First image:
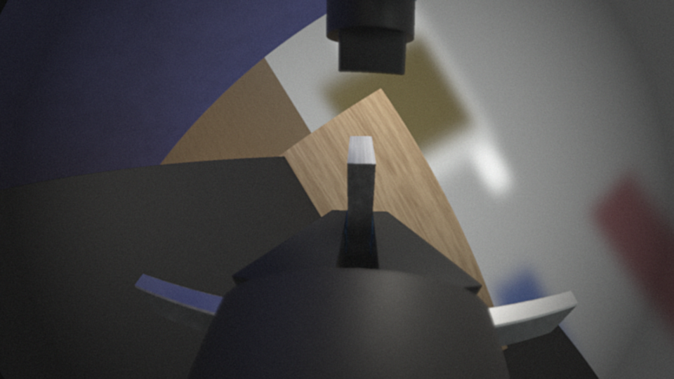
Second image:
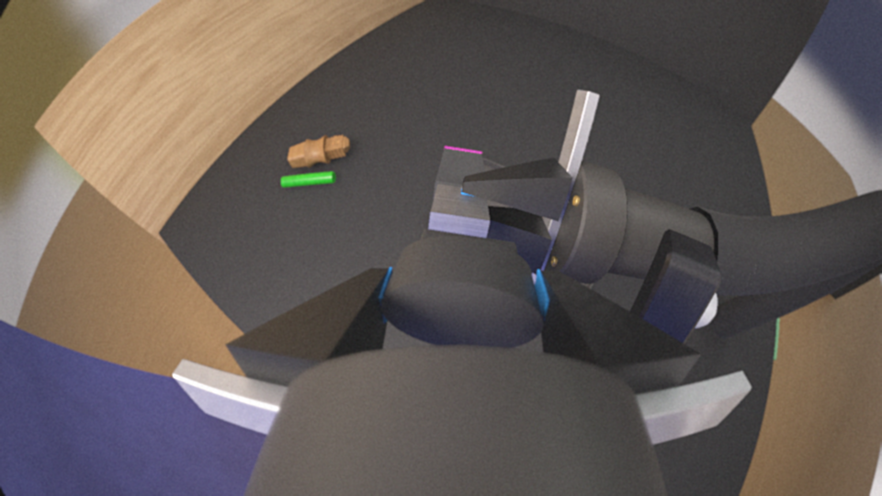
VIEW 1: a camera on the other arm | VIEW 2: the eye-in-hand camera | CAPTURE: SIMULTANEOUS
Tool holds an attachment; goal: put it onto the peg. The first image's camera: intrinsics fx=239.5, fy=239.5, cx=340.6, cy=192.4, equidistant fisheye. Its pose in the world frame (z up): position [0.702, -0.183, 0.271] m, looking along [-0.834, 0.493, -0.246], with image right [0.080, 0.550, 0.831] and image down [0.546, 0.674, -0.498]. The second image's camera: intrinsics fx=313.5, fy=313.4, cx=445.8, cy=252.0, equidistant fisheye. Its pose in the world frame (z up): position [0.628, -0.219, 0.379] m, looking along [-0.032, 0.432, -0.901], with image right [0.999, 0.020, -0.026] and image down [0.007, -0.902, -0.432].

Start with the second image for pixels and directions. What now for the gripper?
Move the attachment 3 mm to the left and 1 mm away from the viewer. Then guide it straight on.
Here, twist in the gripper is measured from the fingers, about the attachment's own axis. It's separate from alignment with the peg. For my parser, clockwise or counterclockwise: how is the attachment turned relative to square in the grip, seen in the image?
clockwise
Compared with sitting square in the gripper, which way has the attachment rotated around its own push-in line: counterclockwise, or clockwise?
It has rotated clockwise, by 8.2 degrees.
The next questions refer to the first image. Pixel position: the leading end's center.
[368, 71]
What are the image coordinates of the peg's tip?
[361, 147]
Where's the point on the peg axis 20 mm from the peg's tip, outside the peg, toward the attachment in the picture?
[361, 88]
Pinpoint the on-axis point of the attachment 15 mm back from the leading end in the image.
[369, 22]
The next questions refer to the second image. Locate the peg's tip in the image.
[458, 224]
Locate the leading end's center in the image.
[467, 254]
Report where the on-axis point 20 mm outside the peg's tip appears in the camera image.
[457, 249]
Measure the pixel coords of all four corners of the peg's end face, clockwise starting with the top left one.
[430, 211], [489, 220], [486, 237], [428, 229]
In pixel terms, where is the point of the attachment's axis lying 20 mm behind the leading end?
[464, 287]
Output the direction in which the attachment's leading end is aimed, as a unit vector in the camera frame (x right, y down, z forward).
[0.09, -0.50, 0.86]
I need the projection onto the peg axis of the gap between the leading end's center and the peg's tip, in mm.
25
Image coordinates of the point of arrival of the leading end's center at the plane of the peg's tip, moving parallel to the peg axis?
[467, 222]
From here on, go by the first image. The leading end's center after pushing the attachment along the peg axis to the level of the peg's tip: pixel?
[366, 151]
